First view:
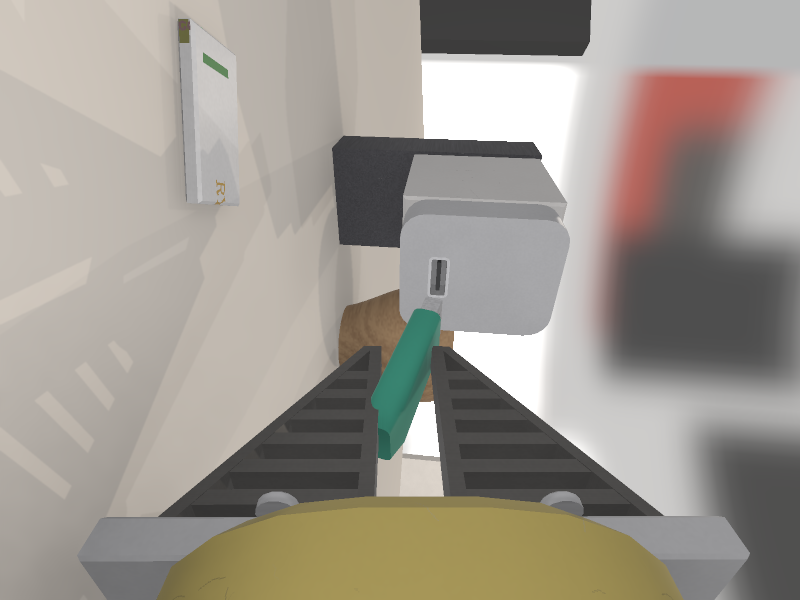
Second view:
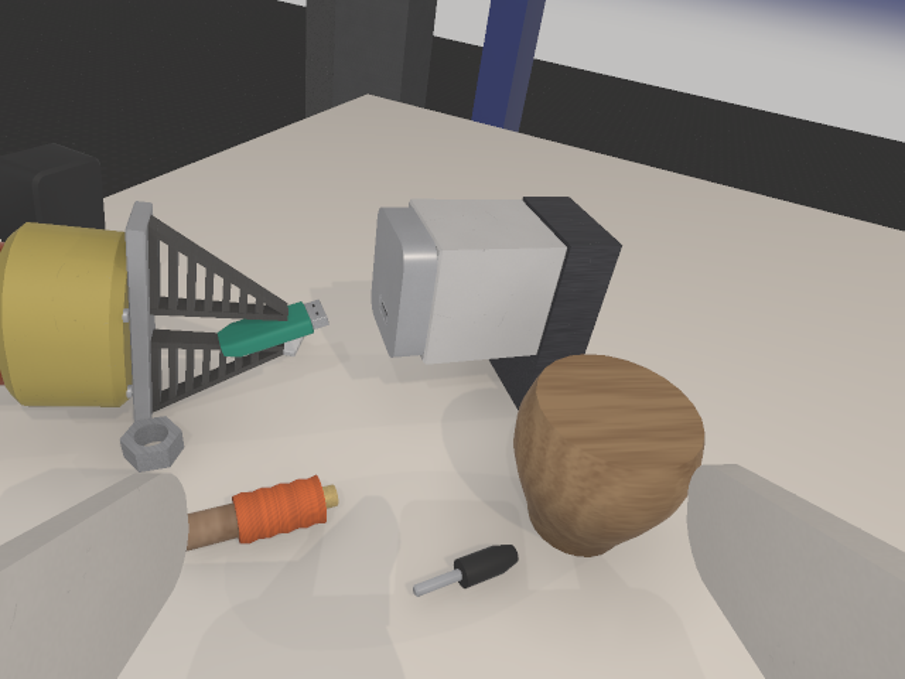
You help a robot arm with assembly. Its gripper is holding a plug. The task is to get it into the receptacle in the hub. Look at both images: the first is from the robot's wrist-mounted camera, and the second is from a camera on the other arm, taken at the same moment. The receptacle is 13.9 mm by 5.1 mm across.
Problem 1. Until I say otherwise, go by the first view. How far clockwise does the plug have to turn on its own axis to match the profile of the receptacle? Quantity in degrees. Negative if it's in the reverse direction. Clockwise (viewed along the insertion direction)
0
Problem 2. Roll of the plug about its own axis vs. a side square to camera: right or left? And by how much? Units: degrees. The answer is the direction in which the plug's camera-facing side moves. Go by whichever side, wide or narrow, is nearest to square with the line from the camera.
15° left
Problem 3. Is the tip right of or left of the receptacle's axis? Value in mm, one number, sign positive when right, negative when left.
-0.9
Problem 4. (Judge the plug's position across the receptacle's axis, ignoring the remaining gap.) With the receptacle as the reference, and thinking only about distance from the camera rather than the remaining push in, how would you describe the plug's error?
Closer to the camera than the target
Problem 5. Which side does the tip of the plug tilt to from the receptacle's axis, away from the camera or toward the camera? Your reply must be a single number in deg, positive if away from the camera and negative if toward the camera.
-6
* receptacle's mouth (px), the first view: (438, 278)
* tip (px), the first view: (433, 315)
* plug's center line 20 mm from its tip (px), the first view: (411, 366)
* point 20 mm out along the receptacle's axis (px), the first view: (436, 312)
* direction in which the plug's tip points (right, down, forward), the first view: [0.33, -0.61, 0.72]
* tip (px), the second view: (324, 311)
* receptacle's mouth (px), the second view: (383, 309)
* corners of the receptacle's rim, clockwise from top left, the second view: (380, 295), (387, 313), (386, 323), (379, 305)
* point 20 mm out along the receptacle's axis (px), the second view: (336, 312)
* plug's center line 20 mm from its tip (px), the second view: (277, 326)
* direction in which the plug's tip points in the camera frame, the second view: [0.91, -0.32, 0.26]
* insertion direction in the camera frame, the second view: [0.94, -0.07, 0.33]
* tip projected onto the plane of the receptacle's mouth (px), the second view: (381, 308)
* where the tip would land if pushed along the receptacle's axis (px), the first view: (436, 272)
